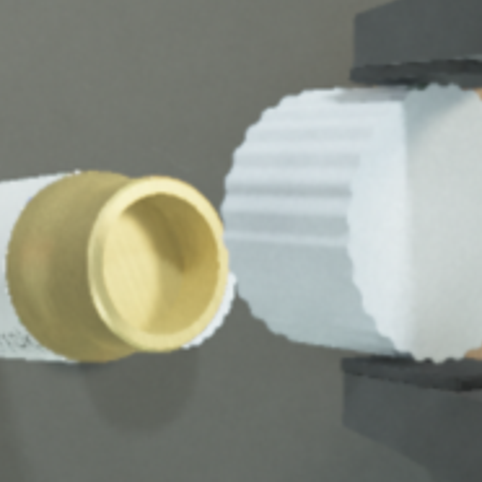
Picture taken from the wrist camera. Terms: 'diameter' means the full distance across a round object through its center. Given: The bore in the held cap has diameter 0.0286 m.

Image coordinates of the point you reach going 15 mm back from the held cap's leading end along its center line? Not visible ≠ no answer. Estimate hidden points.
[403, 220]
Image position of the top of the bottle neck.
[163, 263]
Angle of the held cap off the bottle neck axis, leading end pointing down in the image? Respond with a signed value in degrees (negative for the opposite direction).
-5
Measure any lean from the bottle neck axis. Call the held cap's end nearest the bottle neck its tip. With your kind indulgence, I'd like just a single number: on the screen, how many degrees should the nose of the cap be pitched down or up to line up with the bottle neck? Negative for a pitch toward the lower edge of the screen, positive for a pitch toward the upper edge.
-5°
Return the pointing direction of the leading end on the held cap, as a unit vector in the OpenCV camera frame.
[-0.67, -0.01, 0.75]
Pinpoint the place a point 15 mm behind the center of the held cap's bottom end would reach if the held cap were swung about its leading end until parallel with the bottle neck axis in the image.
[403, 210]
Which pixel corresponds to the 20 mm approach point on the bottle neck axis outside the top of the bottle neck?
[248, 260]
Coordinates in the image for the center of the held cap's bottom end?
[319, 216]
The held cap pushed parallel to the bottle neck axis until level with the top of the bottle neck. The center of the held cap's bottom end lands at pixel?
[157, 228]
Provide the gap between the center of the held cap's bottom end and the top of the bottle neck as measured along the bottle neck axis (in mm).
35.8 mm
